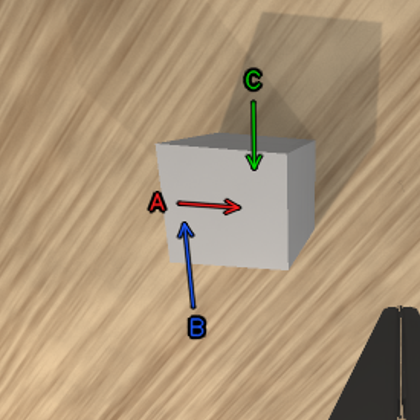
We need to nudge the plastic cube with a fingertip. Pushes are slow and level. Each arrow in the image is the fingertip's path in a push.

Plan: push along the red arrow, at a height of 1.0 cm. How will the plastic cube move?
It slides, and turns counterclockwise by about 25° (seen from above).
